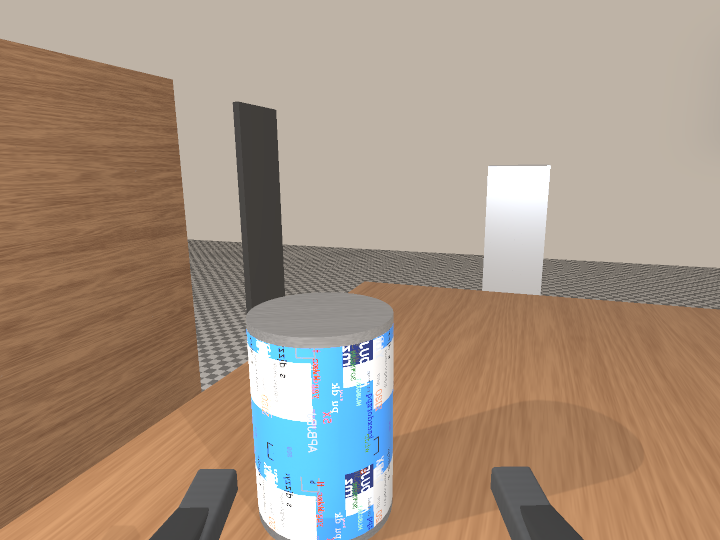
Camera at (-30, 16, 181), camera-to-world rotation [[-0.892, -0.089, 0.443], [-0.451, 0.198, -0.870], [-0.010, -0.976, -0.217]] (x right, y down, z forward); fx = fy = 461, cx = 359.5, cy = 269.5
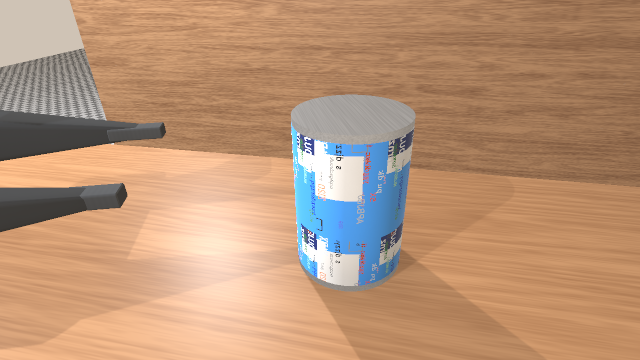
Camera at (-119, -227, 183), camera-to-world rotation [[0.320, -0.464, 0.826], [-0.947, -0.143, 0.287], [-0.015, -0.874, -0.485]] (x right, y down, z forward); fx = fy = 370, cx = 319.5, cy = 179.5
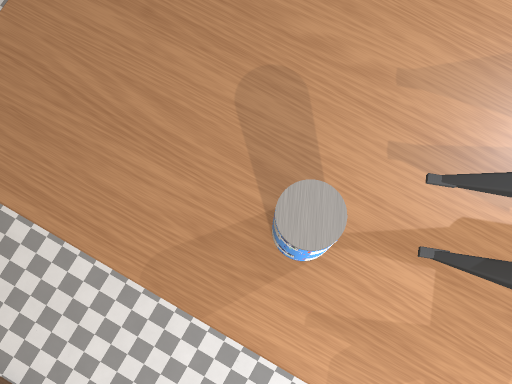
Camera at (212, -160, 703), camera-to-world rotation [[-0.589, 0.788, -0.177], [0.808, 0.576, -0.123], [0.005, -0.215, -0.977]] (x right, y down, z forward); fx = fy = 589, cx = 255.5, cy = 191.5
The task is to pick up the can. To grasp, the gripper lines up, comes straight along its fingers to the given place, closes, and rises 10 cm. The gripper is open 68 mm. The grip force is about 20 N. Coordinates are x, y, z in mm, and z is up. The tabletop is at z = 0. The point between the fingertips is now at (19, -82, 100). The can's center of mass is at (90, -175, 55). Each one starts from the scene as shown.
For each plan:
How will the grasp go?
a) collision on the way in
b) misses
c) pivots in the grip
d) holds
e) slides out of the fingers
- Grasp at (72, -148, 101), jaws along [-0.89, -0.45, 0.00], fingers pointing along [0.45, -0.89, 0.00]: e
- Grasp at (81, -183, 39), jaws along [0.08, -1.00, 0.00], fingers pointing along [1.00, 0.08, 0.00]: a
